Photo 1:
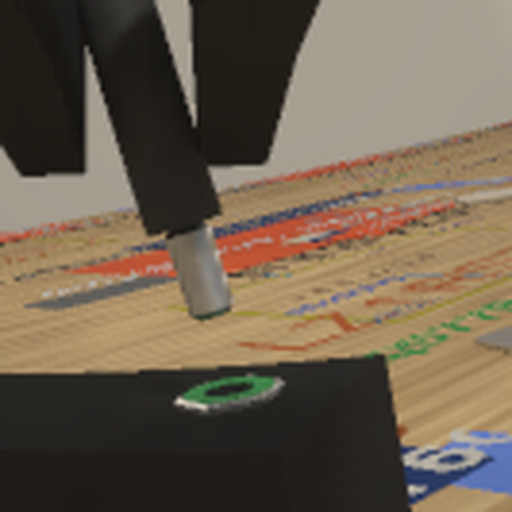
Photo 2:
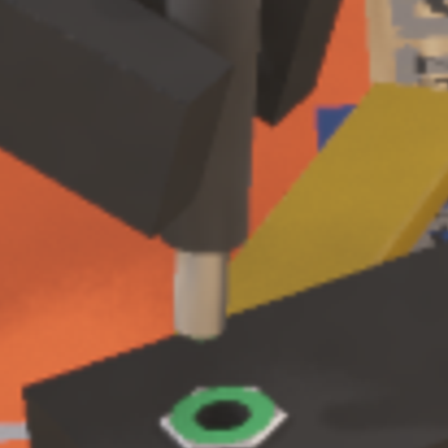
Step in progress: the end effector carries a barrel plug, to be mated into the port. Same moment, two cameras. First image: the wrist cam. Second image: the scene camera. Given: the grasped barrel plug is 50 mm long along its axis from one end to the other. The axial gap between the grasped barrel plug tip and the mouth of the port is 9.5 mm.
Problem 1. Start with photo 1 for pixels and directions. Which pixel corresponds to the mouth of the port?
[229, 389]
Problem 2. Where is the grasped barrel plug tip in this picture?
[214, 315]
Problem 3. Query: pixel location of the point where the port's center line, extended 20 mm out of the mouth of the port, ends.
[199, 225]
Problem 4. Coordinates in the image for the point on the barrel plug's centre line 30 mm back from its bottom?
[135, 69]
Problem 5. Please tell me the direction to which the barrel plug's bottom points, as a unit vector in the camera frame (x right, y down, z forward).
[0.31, 0.94, -0.16]
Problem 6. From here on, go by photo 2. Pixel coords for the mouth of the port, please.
[222, 415]
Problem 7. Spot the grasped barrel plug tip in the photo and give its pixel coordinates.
[199, 332]
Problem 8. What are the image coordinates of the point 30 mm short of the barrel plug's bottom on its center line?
[211, 63]
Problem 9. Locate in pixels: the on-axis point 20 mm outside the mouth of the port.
[205, 249]
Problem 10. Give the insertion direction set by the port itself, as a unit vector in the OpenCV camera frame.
[0.06, 0.89, 0.46]
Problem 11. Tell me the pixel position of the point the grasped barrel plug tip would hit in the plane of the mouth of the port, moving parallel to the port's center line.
[207, 410]
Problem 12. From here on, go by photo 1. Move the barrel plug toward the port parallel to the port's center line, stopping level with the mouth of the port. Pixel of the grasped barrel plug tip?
[228, 394]
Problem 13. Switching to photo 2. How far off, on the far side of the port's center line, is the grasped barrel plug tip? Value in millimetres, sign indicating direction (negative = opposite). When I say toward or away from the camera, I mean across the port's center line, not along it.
1.4
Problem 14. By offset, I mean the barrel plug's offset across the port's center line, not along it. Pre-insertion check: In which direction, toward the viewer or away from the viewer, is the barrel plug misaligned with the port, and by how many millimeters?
Away from the viewer, 1.4 mm
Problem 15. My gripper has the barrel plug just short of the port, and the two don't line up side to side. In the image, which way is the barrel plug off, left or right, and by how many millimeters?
Left, 1.5 mm
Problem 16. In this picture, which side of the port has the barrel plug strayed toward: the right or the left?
It has strayed toward the left.
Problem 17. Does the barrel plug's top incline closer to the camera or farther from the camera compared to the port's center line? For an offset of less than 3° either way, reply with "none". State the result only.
Farther
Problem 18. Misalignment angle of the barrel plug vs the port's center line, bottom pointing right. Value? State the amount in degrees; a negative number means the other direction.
-8
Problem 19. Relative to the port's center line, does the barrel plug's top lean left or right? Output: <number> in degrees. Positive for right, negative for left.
8
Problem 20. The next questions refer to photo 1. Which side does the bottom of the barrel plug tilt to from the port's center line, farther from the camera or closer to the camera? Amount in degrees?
Closer, 3°
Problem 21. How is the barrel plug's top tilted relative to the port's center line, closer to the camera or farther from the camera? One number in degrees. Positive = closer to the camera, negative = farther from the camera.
-3
